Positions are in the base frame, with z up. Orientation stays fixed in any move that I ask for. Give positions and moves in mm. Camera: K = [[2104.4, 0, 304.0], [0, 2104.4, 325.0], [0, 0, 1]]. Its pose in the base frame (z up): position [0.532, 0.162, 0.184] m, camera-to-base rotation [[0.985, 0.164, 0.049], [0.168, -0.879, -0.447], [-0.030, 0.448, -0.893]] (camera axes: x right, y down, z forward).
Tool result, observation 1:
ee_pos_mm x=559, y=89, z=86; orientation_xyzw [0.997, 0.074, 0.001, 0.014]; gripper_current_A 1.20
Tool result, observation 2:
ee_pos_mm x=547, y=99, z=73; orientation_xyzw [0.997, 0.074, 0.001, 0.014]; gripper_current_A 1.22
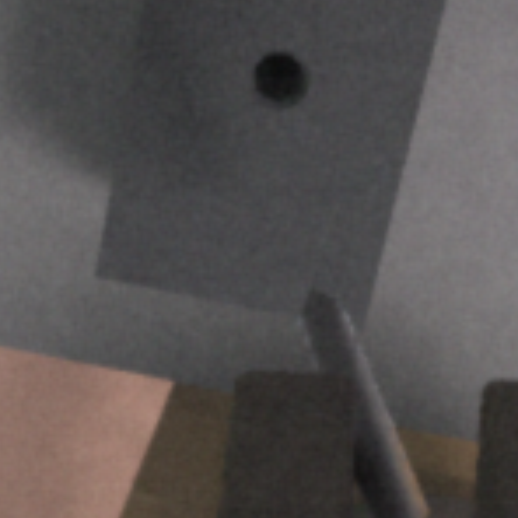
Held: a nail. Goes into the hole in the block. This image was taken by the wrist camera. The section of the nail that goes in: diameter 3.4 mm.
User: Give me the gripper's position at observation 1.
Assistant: x=559, y=89, z=86
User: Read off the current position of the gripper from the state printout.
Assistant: x=547, y=99, z=73
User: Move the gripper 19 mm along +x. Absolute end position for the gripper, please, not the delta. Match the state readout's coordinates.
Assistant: x=566, y=99, z=73
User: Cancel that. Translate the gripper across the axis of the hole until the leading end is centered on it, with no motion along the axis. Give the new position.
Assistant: x=542, y=111, z=73
